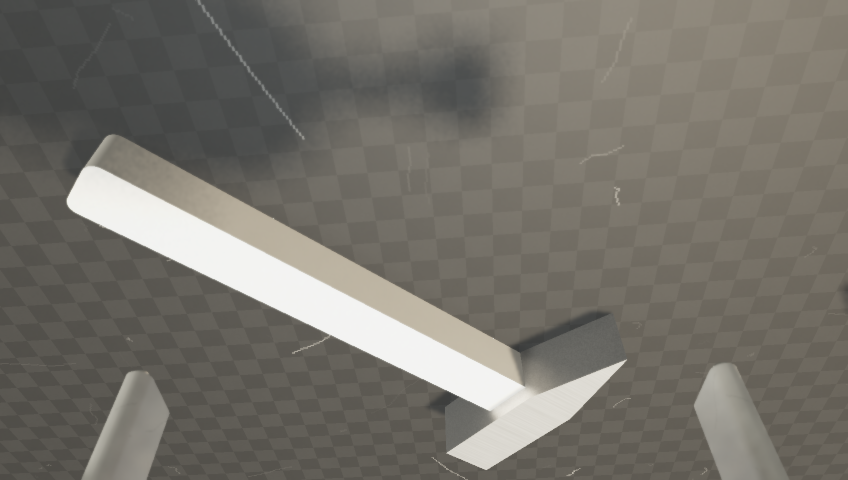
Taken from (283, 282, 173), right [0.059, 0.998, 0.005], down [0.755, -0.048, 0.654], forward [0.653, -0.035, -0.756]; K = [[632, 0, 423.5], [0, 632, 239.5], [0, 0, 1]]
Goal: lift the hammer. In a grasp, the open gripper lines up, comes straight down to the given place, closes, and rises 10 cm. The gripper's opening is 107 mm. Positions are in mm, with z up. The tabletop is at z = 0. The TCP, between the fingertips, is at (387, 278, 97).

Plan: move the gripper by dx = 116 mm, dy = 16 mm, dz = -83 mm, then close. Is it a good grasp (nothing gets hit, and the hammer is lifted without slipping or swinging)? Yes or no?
Yes
